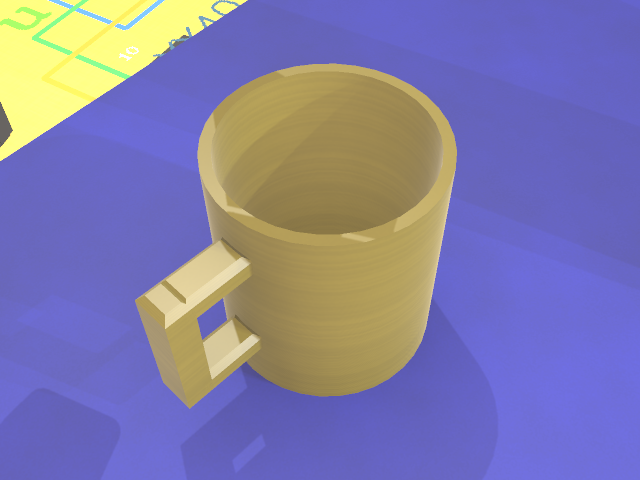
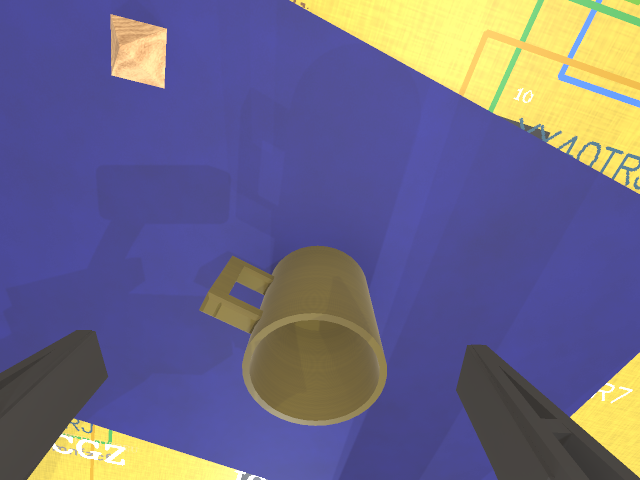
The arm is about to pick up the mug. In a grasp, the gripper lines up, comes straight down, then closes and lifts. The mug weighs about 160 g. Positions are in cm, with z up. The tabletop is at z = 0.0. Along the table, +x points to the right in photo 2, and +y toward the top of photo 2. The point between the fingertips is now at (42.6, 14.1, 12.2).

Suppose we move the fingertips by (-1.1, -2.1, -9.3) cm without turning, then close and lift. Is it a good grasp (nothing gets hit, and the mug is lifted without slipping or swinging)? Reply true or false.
true

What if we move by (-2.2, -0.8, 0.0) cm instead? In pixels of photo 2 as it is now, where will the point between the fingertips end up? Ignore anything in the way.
(207, 381)

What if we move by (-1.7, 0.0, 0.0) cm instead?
(221, 360)

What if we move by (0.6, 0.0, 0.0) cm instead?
(302, 359)

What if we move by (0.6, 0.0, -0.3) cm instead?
(304, 353)

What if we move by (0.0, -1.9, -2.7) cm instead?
(293, 348)

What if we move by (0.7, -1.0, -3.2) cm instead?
(310, 320)

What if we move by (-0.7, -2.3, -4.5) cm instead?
(280, 328)
